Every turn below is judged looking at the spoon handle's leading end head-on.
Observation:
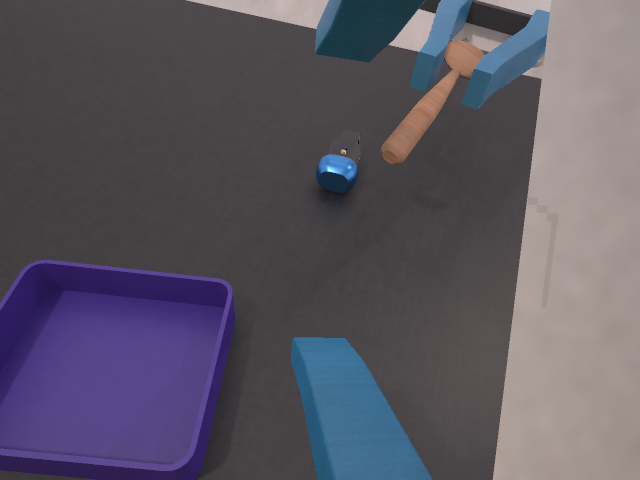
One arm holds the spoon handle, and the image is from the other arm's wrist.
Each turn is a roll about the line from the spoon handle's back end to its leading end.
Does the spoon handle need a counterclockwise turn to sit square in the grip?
yes
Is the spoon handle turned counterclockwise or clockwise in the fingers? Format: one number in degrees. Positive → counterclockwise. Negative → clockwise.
-18
